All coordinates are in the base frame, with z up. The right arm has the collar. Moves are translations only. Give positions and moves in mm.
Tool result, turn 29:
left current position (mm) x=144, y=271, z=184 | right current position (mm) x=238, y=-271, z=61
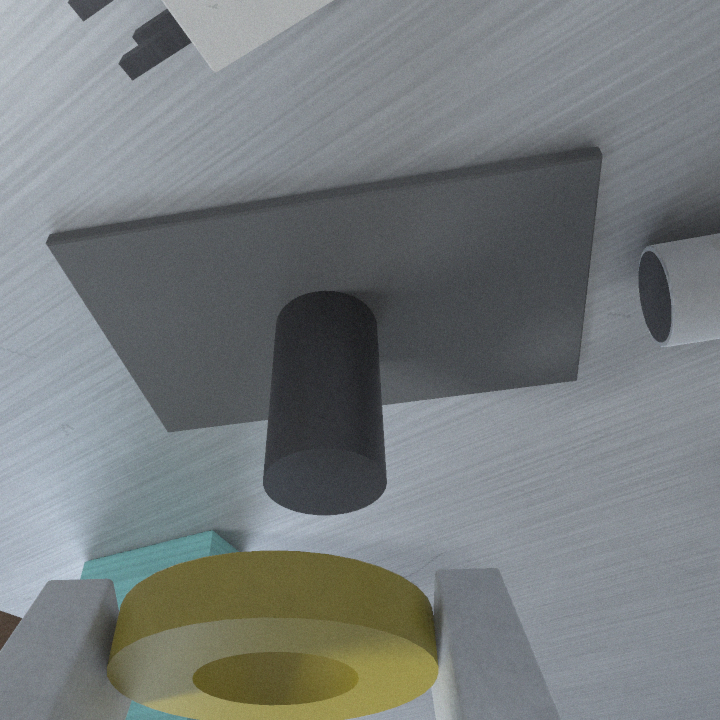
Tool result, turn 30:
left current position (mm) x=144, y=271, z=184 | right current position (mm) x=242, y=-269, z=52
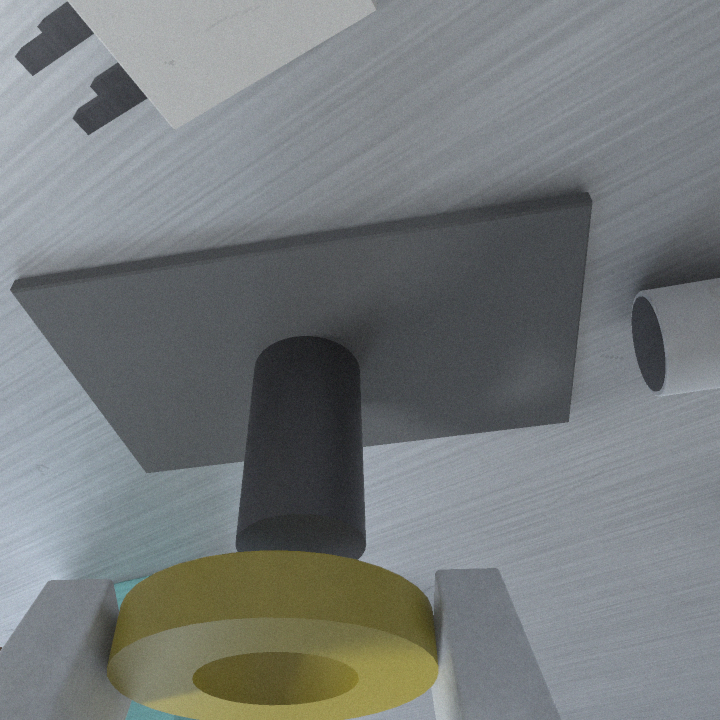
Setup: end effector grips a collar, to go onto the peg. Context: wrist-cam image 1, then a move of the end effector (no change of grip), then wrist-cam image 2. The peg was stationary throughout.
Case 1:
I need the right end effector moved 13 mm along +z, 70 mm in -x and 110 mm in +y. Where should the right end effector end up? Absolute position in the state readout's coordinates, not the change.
x=172, y=-159, z=65
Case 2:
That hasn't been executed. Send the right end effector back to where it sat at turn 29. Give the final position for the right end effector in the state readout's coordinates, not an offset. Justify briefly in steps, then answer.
Now at x=242, y=-269, z=52
Move by x=-4, y=-2, z=9
x: 242 - 4 = 238
y: -269 - 2 = -271
z: 52 + 9 = 61
Answer: x=238, y=-271, z=61
